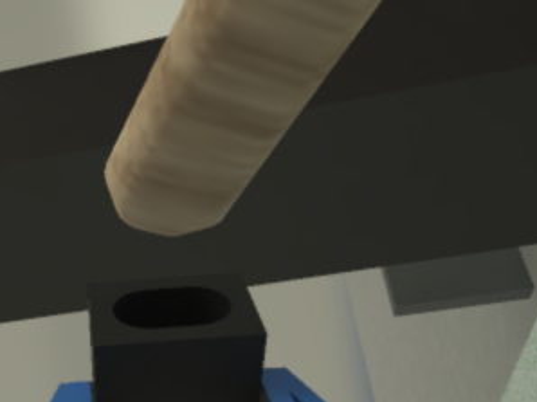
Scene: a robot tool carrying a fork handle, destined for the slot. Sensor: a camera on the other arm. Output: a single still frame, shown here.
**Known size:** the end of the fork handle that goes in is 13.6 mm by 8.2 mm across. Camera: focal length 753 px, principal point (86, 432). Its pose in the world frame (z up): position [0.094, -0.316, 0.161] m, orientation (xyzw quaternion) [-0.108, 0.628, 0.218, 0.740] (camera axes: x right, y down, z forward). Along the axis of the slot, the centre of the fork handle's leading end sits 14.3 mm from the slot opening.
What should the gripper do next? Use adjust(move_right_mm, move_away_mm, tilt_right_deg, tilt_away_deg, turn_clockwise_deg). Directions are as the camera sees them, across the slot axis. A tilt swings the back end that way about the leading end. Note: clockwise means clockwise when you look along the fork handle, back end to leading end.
adjust(2.5, 4.8, -23, 23, 0)
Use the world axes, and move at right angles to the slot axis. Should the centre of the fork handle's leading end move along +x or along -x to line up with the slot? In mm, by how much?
+x, 4.8 mm
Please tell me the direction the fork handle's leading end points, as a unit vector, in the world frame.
[0.53, 0.67, 0.52]
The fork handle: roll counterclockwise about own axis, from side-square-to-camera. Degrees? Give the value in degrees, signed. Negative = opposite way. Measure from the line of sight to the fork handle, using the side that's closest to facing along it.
+25
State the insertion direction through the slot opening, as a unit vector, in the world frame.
[0.22, 0.96, 0.16]
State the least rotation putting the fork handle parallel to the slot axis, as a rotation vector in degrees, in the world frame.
[-24, 2, 22]
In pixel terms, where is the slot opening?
(171, 306)
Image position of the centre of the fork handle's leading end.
(151, 214)
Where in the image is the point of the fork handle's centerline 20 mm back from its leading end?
(244, 60)
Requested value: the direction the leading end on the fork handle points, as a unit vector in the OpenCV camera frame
[-0.32, 0.41, 0.85]
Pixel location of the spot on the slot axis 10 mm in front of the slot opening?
(173, 231)
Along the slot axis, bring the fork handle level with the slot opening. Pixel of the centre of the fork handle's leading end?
(151, 327)
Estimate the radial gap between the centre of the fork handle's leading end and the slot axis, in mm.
5.4 mm
